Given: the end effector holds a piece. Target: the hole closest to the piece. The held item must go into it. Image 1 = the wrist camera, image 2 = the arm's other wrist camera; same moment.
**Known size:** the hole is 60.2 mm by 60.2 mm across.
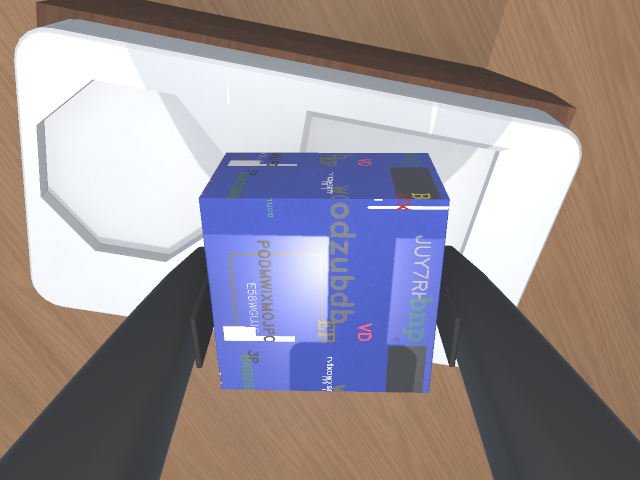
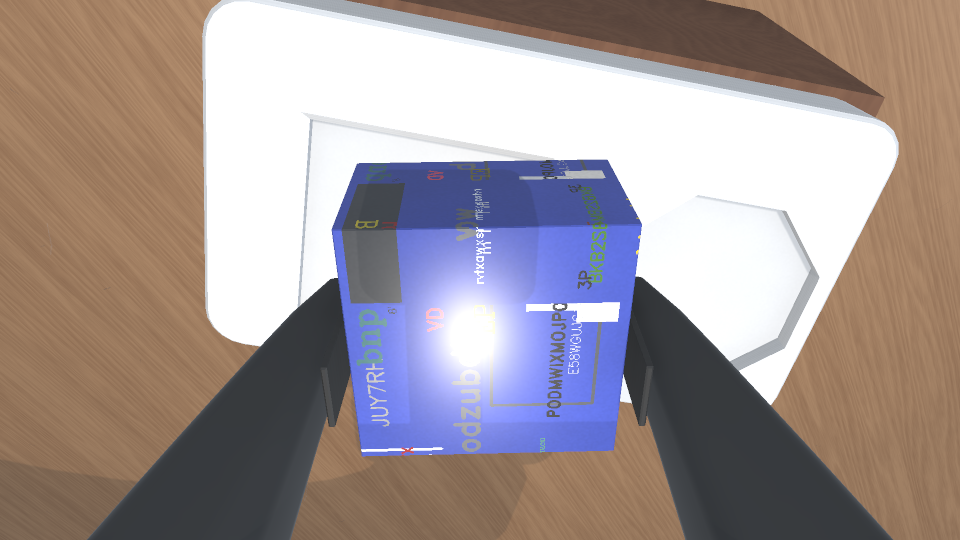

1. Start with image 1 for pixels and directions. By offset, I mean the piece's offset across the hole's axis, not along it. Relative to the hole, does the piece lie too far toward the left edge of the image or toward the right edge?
It lies too far toward the left edge.
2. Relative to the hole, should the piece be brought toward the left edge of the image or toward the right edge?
It should be brought toward the right edge.
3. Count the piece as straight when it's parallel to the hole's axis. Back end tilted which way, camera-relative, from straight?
Toward the camera.
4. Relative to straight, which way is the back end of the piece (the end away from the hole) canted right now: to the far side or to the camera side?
Camera side
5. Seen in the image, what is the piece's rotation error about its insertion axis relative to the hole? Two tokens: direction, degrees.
anticlockwise 11.1
